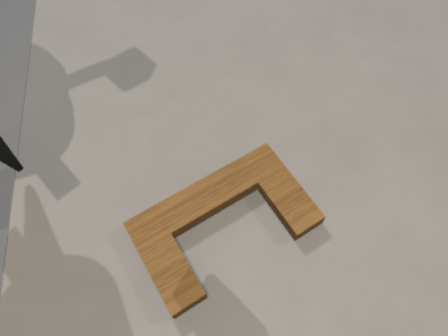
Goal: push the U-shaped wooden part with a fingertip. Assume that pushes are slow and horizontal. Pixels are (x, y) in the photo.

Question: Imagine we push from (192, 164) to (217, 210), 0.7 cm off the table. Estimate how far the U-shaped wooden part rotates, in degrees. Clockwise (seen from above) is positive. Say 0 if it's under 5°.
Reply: 0

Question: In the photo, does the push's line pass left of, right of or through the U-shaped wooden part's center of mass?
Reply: Through it

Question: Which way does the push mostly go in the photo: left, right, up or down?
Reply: down
